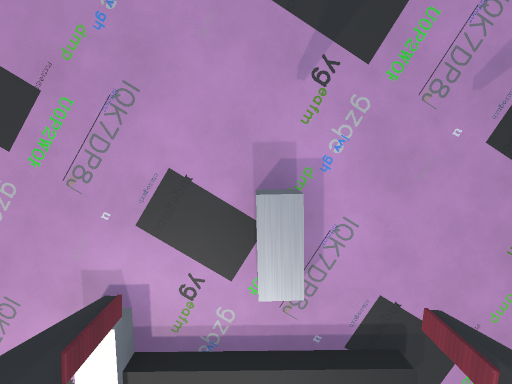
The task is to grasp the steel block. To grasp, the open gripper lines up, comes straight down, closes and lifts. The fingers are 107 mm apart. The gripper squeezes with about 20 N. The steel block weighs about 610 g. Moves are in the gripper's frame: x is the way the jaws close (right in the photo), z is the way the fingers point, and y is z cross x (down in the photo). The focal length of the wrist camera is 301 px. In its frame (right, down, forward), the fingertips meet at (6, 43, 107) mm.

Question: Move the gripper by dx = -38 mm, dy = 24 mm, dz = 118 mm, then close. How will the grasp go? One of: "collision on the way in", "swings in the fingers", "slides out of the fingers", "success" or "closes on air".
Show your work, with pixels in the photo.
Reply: Open fingertips: (138, 255) and (281, 262)
Their height above the table: 15 mm
Way in: a finger hits the steel block at (285, 264).
Answer: collision on the way in
